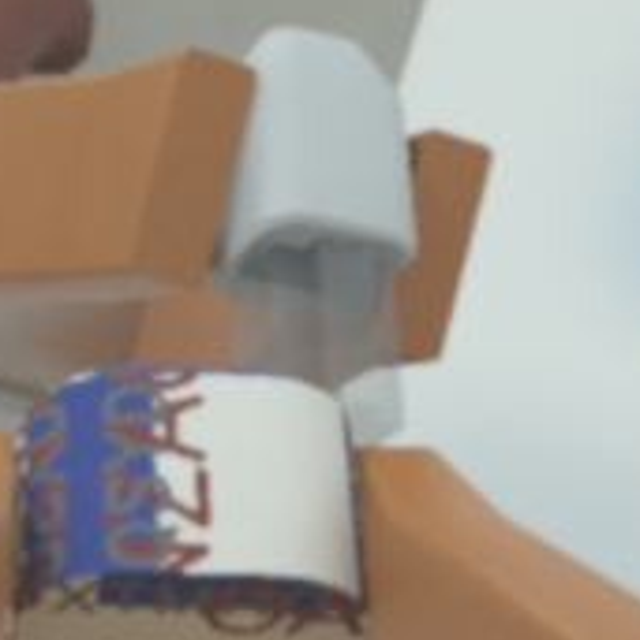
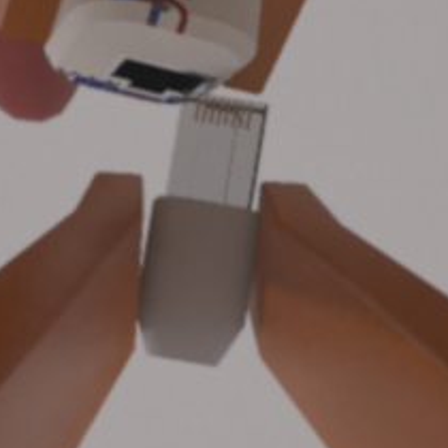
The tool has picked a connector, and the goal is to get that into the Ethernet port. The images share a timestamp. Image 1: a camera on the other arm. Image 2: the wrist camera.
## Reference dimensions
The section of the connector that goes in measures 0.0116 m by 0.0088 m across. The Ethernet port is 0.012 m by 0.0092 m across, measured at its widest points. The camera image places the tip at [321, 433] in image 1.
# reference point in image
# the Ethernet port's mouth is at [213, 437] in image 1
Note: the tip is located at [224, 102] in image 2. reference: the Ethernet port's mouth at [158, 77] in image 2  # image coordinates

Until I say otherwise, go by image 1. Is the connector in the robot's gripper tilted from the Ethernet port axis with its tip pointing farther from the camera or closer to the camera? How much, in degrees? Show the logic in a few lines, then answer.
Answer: Tip at [321, 433]
30 mm back along its center line: [301, 121]
If it were straight, that would be at [296, 153]
The difference has a component of 34.4 px closer to the camera
At about 7.82 px/mm, that's 34.4 / 7.82 = 4.4 mm
Its tail end leans asin(4.4 / 30) = 8° that way, so its tip points farther from the camera
Answer: 8 deg farther
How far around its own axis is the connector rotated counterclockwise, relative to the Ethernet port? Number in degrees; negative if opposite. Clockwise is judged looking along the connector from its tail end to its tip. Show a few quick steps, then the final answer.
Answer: Across its tip, its midline runs from [257, 421] to [384, 444]
Matched to the Ethernet port, that would run from [249, 431] to [393, 434]
So it's rolled about 19° counterclockwise
Answer: 19
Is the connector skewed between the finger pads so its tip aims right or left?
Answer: right
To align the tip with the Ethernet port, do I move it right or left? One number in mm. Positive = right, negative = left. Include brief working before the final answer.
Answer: Tip at [321, 433], Ethernet port at [213, 437]
Gap along the axis ≈ 2.3 mm
Pushed straight in, it lands at [323, 457]
Its miss has a component of 108.0 px right
Scale that way ≈ 12.73 px/mm
Offset = 108.0 / 12.73 = 8.5 mm
Answer: -8.5
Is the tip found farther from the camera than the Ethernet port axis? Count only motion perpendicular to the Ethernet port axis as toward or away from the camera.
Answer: yes
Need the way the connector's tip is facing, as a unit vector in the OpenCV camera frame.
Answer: [0.00, 0.93, -0.38]
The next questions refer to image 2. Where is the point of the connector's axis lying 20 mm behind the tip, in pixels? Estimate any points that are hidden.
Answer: [200, 244]
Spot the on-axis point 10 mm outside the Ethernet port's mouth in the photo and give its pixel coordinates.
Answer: [150, 145]
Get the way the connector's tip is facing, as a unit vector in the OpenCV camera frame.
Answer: [0.17, -0.98, 0.10]
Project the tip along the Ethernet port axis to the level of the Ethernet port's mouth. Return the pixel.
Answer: [225, 86]
